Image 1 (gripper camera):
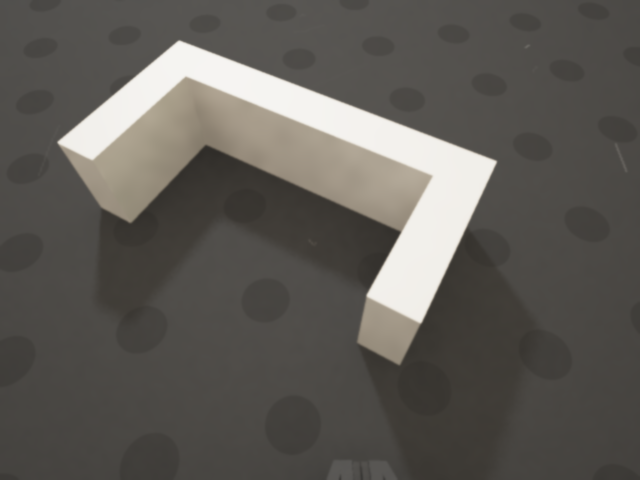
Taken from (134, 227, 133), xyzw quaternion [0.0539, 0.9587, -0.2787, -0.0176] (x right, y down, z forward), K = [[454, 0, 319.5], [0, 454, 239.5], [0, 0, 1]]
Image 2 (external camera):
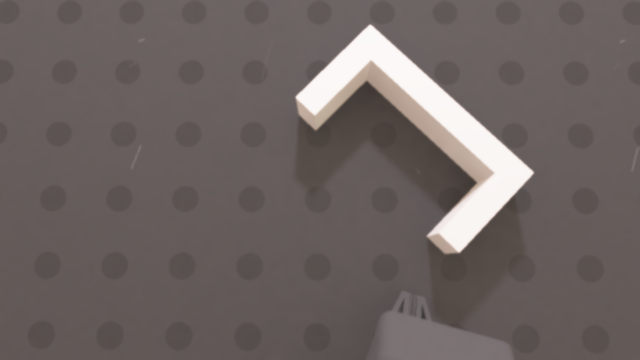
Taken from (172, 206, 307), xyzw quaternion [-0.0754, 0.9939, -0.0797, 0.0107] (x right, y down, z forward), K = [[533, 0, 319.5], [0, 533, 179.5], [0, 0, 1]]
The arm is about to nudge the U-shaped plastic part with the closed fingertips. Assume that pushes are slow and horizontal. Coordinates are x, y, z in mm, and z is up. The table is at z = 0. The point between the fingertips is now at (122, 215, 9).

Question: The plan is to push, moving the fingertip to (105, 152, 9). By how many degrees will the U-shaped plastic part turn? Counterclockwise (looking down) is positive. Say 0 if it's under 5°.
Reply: 18
